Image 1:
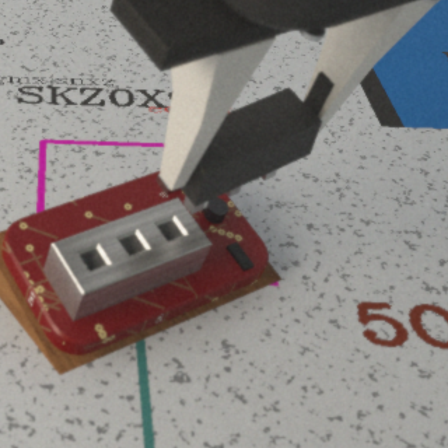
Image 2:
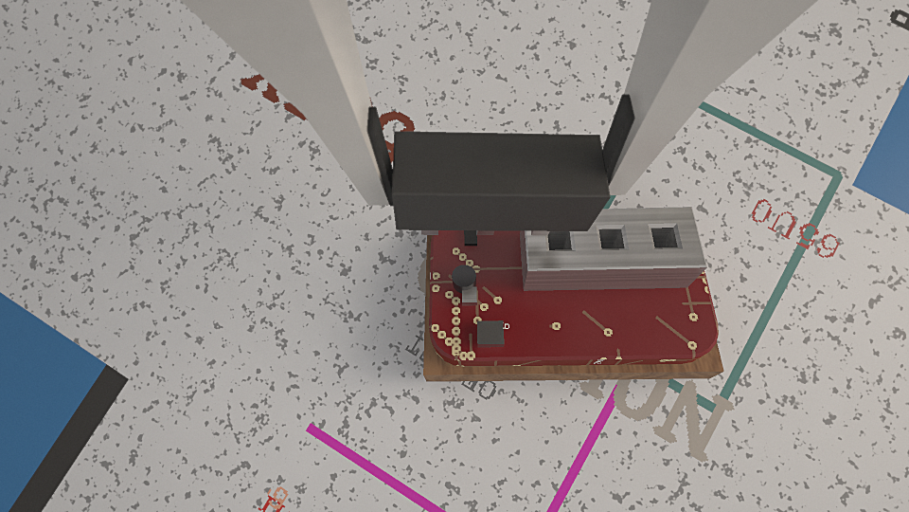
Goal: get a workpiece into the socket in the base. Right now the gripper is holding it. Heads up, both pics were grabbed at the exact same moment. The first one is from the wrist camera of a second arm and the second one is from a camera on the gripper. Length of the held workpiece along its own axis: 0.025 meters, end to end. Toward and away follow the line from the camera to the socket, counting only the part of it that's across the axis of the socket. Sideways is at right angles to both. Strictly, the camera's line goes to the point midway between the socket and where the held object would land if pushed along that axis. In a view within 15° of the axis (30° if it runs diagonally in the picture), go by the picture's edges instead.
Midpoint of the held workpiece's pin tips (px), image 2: x=484, y=227
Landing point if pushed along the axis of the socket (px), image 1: x=222, y=206
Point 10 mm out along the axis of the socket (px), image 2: x=623, y=215
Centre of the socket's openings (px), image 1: x=133, y=242
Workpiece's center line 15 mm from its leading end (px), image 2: x=493, y=192
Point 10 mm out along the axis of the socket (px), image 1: x=142, y=219
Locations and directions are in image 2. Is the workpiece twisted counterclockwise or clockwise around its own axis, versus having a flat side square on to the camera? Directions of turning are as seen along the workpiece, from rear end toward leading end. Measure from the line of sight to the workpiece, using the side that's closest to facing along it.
Counterclockwise
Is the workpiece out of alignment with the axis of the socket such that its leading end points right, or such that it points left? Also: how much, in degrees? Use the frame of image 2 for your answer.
6° left
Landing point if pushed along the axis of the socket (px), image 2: x=484, y=243
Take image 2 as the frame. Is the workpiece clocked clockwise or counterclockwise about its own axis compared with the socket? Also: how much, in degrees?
1° counterclockwise
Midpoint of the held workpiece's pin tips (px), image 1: x=229, y=189
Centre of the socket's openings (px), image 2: x=612, y=237
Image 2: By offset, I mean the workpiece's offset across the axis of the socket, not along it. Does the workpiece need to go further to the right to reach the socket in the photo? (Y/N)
Y
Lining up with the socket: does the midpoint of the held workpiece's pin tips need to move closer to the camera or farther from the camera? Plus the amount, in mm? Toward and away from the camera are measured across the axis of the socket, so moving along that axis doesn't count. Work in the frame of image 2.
10 mm farther
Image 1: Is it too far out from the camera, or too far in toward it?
Too far out from the camera, 24 mm.
